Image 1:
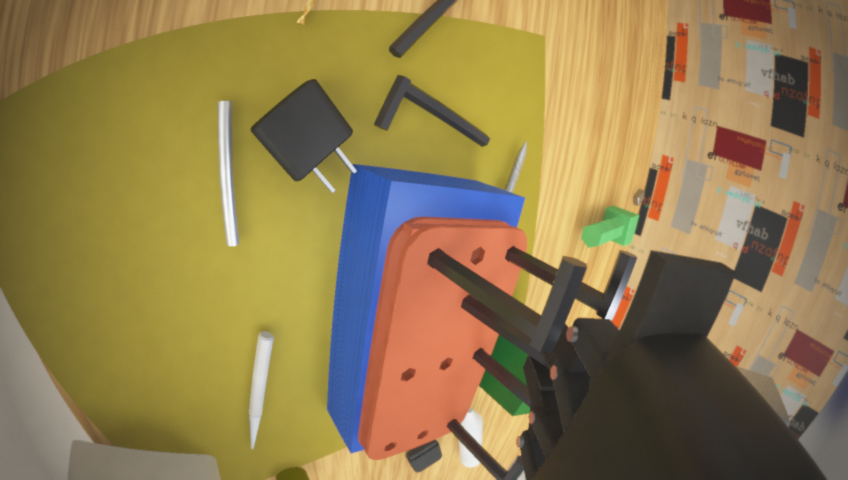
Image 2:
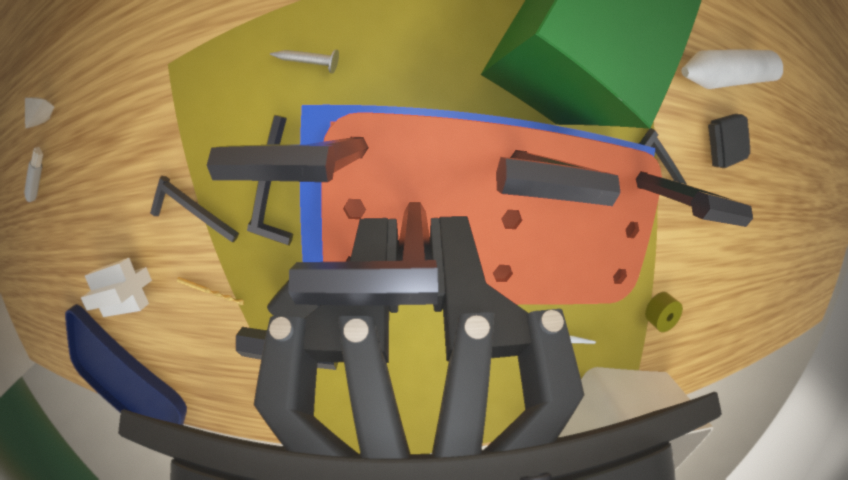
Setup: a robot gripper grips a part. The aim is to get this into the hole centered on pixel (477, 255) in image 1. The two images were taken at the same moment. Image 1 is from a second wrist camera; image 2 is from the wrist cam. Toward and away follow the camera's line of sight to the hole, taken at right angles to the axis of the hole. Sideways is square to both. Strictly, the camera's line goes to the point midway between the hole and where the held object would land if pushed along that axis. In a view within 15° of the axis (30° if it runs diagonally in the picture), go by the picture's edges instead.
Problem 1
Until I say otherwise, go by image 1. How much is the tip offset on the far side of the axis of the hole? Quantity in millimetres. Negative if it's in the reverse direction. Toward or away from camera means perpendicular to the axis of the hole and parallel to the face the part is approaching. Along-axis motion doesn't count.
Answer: +11.4
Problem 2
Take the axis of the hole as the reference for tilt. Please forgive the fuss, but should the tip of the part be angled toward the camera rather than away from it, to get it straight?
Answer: No
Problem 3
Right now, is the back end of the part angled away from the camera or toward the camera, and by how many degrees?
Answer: Away from the camera, 2 degrees
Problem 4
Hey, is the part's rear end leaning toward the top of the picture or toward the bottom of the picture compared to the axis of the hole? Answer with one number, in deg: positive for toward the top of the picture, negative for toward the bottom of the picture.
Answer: +2
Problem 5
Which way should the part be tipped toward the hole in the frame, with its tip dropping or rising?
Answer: rising
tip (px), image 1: (466, 301)
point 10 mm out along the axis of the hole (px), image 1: (493, 265)
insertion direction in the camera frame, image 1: [-0.56, -0.35, 0.75]
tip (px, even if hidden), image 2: (414, 211)
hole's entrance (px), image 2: (354, 209)
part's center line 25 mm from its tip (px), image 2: (414, 227)
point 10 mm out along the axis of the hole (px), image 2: (349, 216)
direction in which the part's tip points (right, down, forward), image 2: [-0.04, -0.28, 0.96]
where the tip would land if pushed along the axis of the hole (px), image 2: (414, 211)
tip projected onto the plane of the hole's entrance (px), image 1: (466, 301)
